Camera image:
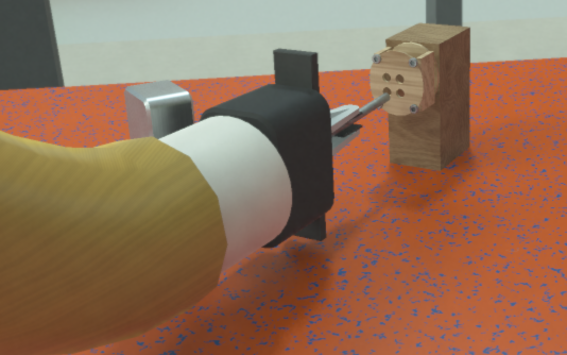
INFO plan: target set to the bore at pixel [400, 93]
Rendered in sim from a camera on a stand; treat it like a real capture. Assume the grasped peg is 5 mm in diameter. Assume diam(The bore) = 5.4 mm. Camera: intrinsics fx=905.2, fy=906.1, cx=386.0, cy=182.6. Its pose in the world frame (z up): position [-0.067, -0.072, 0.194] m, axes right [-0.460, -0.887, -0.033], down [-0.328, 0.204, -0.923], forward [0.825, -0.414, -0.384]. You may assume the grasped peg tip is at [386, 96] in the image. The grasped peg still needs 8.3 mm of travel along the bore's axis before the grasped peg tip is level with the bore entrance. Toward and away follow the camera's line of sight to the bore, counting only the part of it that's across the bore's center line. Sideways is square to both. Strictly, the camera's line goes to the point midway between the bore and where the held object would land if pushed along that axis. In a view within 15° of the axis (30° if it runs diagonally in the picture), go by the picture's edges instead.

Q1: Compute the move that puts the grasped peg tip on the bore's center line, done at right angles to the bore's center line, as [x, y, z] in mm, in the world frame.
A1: [-3.4, -2.4, 0.0]
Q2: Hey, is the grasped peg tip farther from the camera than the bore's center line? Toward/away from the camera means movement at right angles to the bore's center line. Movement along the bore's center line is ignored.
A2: Yes
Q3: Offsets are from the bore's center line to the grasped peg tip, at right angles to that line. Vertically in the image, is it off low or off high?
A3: High
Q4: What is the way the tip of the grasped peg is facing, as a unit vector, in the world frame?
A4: [0.53, -0.85, 0.06]
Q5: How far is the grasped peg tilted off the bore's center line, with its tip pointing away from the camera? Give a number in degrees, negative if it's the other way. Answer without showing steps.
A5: -4
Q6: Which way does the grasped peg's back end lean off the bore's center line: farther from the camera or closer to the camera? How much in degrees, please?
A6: 4° farther
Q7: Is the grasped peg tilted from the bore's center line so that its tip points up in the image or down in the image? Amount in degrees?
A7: 1° up
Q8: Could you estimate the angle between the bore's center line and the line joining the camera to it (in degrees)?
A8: 32
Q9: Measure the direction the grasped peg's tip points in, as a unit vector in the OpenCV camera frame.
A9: [0.51, -0.40, 0.76]
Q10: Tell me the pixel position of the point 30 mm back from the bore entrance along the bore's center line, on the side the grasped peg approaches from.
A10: [375, 108]
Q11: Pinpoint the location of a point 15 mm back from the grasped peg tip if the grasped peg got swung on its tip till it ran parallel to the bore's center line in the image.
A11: [374, 104]
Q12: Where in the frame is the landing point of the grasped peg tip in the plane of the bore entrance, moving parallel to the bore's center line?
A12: [393, 92]
